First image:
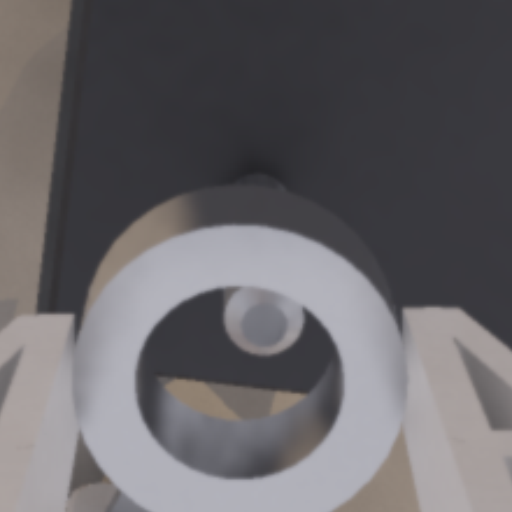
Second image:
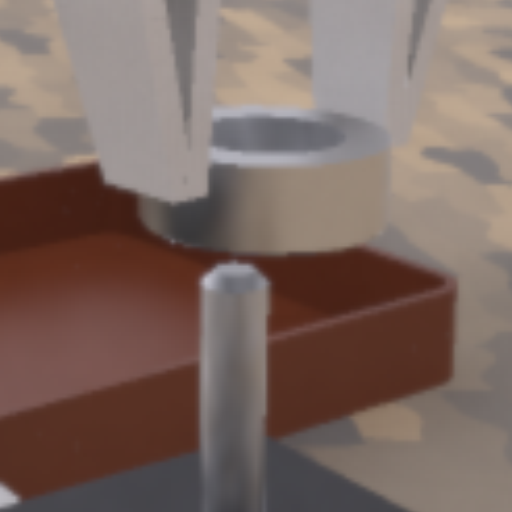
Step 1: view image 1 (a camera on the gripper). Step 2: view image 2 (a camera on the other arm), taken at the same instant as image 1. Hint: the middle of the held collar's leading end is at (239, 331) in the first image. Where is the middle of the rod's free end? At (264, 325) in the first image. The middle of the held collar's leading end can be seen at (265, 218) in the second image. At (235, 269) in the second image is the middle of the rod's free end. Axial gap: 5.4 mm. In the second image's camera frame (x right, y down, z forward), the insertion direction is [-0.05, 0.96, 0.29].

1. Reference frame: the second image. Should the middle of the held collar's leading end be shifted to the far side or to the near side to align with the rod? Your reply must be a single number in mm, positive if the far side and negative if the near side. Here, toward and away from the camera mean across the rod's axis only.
0.0
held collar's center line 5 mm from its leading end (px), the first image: (239, 359)
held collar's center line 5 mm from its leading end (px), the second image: (266, 171)
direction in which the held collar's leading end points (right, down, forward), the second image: [-0.06, 0.96, 0.28]
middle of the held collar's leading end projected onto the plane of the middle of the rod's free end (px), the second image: (264, 269)
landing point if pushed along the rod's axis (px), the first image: (239, 302)
